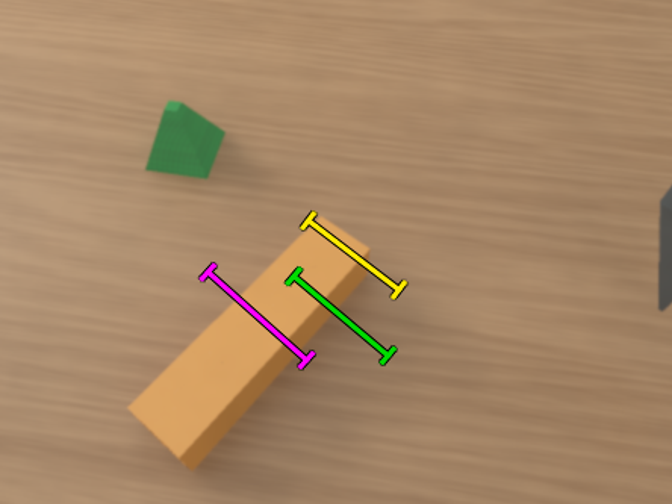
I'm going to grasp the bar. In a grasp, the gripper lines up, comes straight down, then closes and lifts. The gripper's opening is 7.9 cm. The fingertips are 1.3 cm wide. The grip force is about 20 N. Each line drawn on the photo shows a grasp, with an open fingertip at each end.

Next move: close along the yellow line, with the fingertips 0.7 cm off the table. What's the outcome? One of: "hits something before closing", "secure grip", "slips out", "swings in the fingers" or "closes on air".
secure grip
